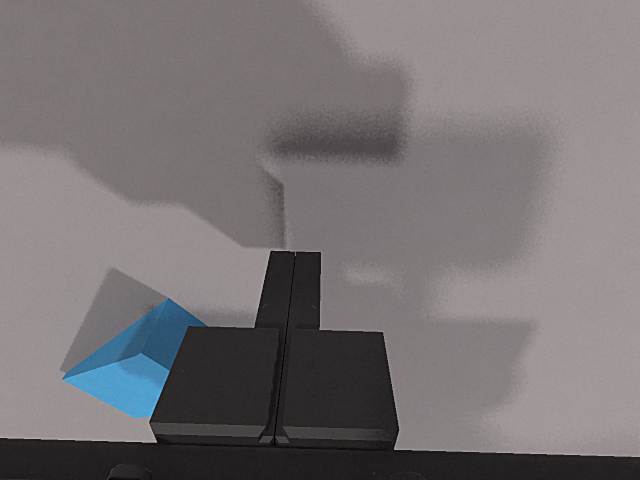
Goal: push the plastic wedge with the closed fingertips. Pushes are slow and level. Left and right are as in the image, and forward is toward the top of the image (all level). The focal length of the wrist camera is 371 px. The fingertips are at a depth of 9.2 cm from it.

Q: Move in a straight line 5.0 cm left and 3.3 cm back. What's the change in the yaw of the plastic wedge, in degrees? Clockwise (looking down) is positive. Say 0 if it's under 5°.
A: -20

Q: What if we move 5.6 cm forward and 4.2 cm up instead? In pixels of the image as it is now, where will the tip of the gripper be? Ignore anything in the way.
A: (226, 64)

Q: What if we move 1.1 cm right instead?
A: (339, 282)

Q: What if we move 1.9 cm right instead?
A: (370, 282)

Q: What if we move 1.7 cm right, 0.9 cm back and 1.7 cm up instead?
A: (369, 364)

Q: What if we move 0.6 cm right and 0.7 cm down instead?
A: (319, 264)
